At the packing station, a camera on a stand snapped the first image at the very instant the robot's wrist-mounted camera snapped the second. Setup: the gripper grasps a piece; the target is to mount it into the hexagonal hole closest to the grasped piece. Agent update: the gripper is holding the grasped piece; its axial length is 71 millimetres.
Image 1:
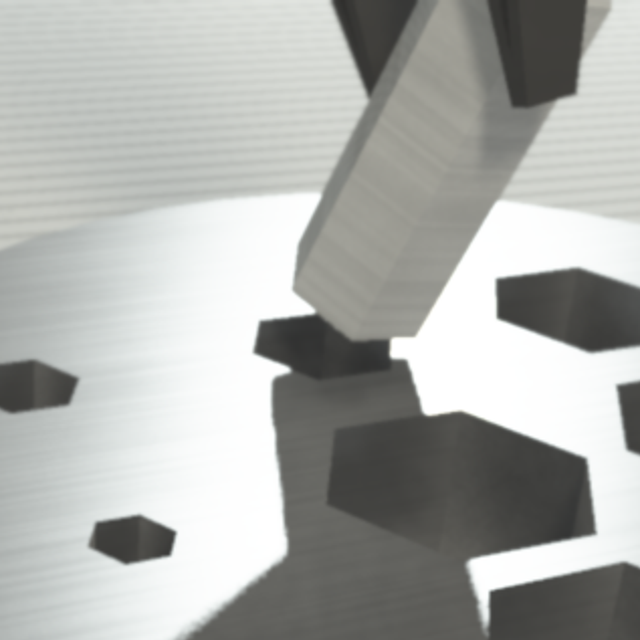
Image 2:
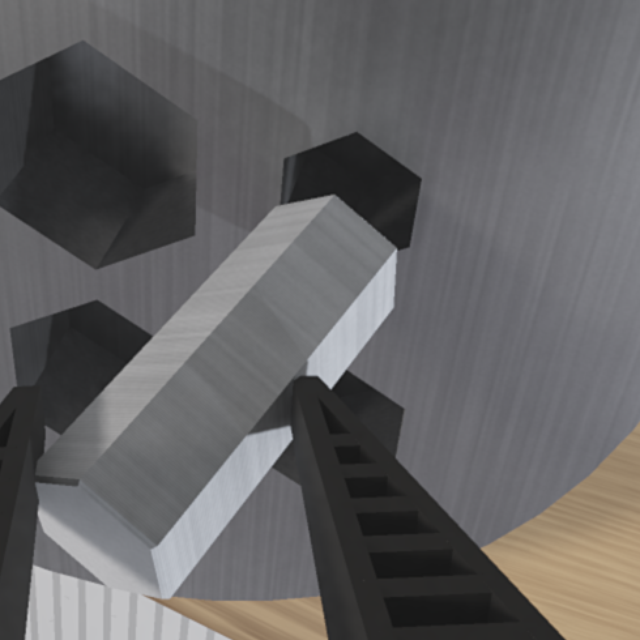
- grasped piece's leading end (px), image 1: (354, 293)
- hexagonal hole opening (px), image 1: (323, 344)
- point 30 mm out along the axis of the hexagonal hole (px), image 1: (340, 184)
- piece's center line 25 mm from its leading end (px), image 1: (414, 184)
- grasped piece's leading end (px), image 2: (336, 254)
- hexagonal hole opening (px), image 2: (347, 203)
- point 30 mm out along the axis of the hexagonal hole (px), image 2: (318, 296)
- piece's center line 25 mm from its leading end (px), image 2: (262, 342)
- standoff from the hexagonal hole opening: 9.2 mm
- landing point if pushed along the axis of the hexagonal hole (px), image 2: (344, 228)
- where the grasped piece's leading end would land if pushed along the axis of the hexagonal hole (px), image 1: (349, 340)
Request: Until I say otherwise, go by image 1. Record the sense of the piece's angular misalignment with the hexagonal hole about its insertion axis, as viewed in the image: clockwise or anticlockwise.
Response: anticlockwise
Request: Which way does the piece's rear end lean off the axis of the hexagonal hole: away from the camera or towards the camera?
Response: towards
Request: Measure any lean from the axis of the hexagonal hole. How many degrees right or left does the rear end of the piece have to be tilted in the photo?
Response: 18.2° left.
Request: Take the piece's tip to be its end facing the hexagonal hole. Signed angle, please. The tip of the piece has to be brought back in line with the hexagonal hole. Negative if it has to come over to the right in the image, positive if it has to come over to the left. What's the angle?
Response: -18.2°
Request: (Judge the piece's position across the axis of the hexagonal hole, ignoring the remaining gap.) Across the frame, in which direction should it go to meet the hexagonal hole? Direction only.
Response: left
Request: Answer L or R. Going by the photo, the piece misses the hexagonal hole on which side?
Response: R
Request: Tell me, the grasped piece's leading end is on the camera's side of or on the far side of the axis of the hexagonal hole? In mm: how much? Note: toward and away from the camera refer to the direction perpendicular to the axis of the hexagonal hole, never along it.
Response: 2.6 mm to the far side
